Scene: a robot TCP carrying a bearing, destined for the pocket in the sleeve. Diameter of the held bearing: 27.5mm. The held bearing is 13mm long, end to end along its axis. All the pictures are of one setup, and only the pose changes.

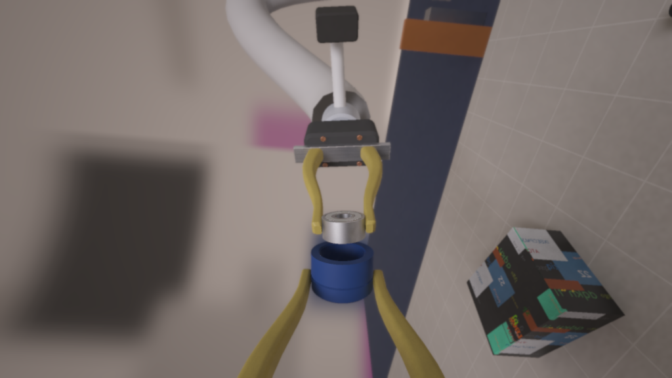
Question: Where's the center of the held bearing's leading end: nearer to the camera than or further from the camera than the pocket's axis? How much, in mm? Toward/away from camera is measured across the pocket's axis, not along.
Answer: further, 5.5 mm
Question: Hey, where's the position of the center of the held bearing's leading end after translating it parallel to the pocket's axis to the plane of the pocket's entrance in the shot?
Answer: (343, 247)

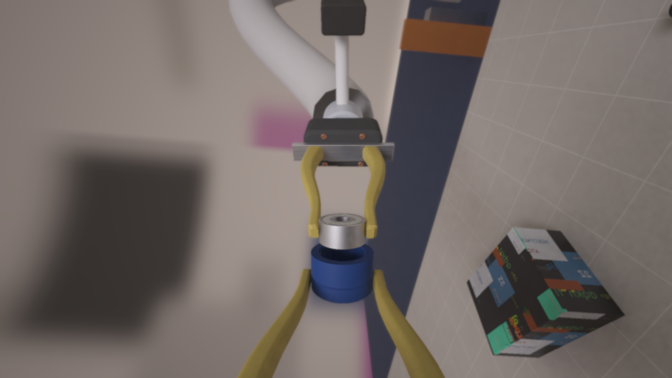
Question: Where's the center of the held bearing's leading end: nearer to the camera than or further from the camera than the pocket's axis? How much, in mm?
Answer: nearer, 6.4 mm
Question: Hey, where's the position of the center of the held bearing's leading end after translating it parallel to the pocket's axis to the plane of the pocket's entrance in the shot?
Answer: (342, 255)

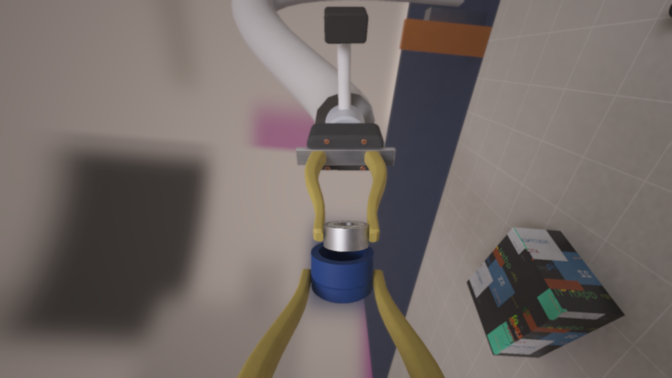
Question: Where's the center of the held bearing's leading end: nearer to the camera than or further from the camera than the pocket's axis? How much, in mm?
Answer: nearer, 1.4 mm
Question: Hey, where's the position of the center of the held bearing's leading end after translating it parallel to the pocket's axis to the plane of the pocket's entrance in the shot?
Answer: (346, 251)

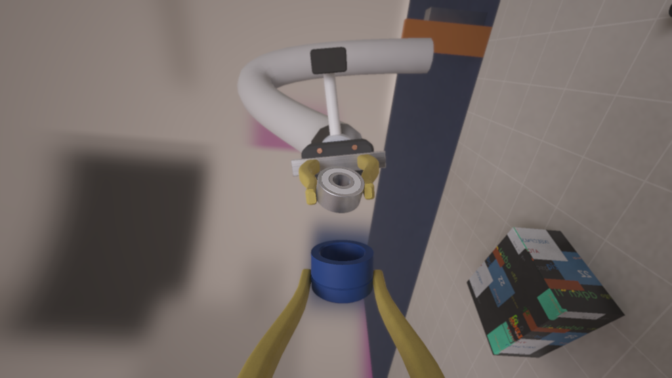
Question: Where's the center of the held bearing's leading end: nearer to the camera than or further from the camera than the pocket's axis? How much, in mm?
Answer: further, 2.0 mm
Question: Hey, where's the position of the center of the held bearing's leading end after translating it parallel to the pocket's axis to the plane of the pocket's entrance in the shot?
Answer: (337, 249)

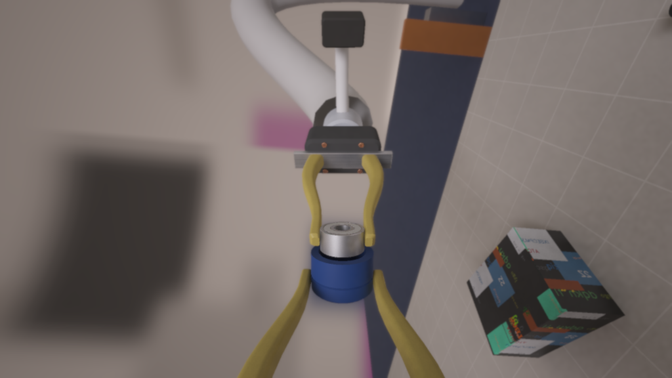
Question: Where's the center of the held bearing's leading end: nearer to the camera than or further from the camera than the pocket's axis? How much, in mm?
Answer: 0.0 mm
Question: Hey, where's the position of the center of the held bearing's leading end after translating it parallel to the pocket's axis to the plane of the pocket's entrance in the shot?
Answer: (342, 250)
